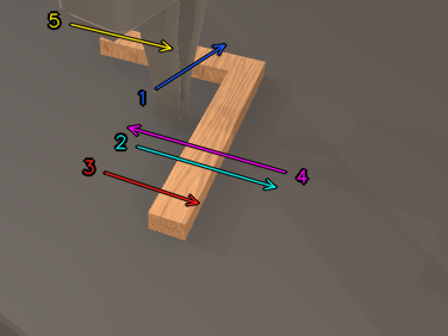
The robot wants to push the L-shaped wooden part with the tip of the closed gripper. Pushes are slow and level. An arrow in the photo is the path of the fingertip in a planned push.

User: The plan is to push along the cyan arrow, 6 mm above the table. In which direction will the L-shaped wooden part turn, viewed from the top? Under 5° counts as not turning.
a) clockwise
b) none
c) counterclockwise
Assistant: c
